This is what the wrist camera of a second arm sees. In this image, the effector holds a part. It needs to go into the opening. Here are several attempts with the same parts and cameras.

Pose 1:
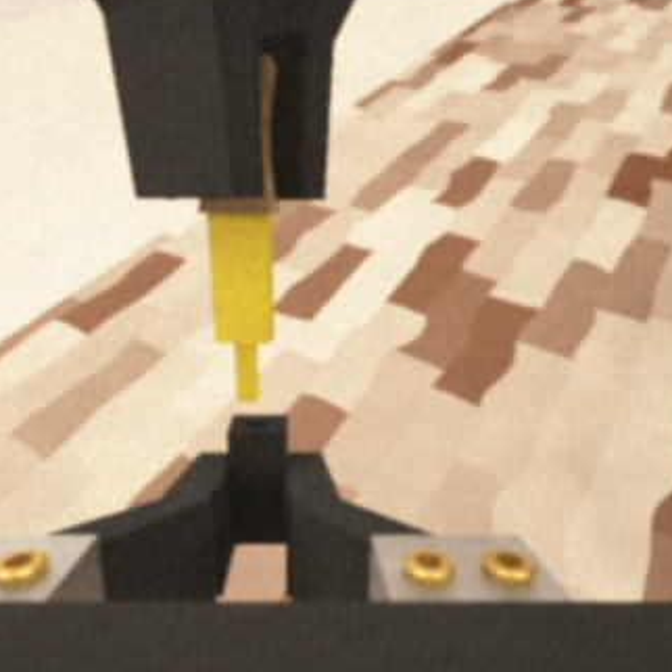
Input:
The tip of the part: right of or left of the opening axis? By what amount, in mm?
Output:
Left, 1.8 mm

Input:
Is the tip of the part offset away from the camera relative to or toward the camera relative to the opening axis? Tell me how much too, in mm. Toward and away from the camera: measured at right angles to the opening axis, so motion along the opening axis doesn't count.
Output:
Away, 0.3 mm
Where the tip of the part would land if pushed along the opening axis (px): (248, 423)

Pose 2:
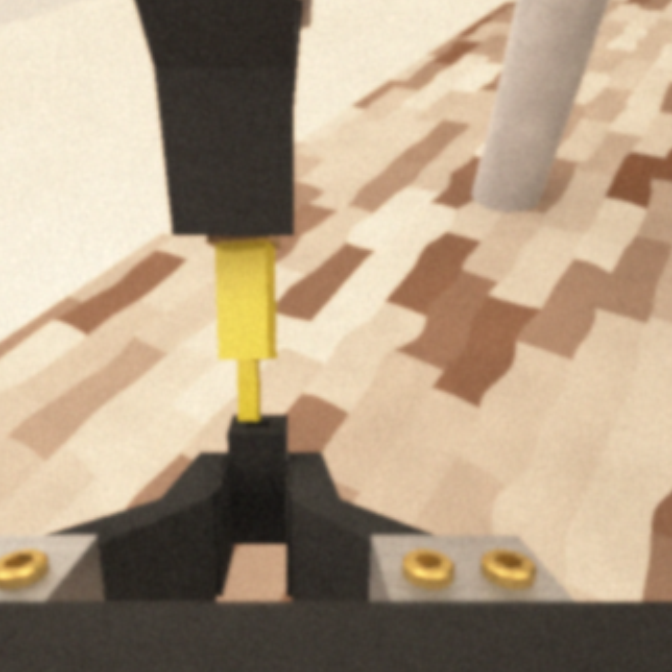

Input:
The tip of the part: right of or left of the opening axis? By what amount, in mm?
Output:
Left, 1.6 mm

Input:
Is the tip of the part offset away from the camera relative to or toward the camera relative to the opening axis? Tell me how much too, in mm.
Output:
Away, 0.3 mm
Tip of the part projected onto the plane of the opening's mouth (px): (249, 423)

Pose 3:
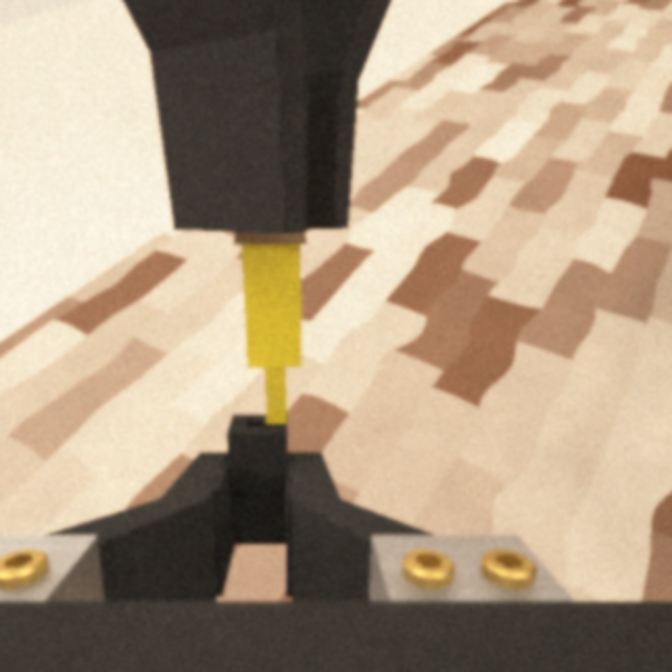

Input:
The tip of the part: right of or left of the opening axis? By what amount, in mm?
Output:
Right, 3.4 mm

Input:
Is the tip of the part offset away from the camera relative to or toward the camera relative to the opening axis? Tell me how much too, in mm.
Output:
Away, 0.1 mm
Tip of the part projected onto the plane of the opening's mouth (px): (276, 422)

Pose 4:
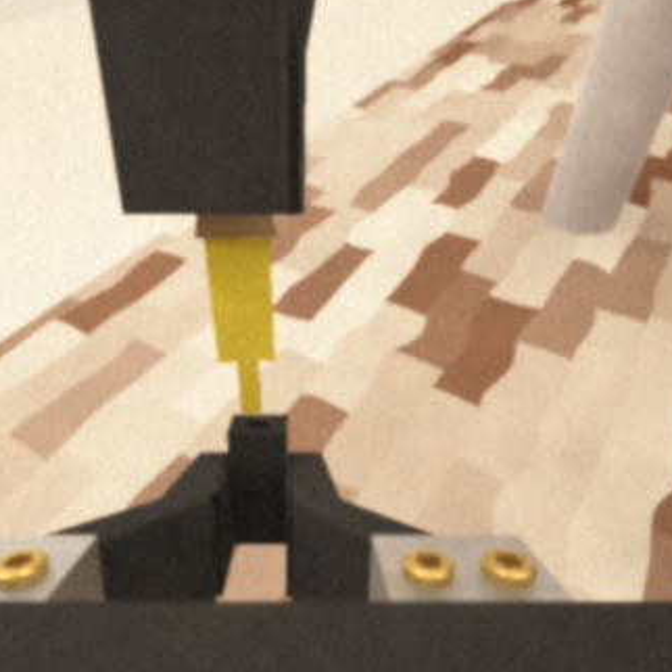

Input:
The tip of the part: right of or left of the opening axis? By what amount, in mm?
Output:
Left, 1.2 mm

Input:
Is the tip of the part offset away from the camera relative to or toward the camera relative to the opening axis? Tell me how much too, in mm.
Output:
Toward, 0.9 mm
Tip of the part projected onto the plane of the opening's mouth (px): (252, 425)
